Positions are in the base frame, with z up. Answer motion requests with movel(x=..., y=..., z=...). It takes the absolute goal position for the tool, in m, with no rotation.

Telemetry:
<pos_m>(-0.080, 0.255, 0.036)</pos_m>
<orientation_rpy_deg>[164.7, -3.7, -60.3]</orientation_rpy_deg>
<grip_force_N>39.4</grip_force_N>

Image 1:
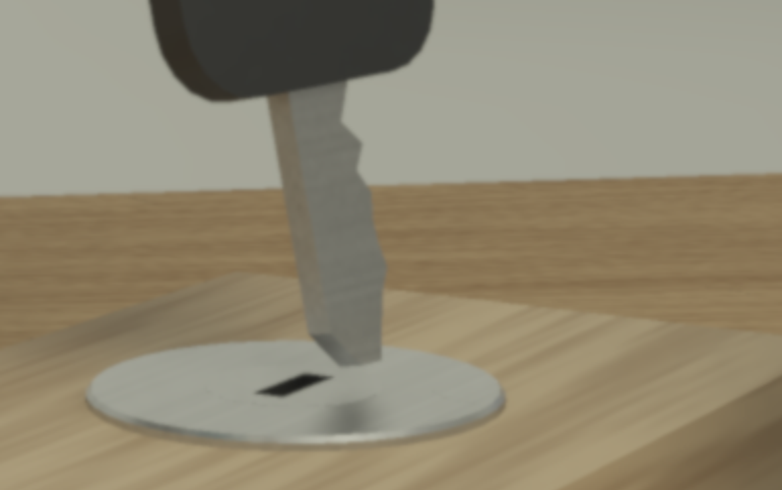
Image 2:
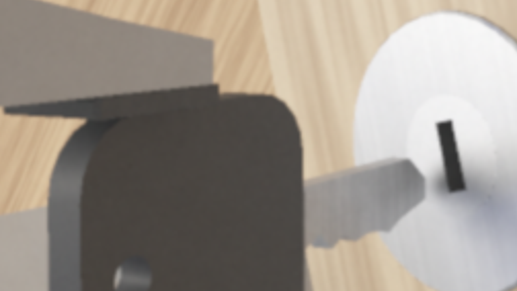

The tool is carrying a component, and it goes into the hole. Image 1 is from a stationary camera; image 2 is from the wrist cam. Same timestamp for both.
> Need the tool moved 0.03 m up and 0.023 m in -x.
movel(x=-0.103, y=0.255, z=0.066)
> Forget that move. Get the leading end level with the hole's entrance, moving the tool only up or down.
movel(x=-0.080, y=0.255, z=0.034)
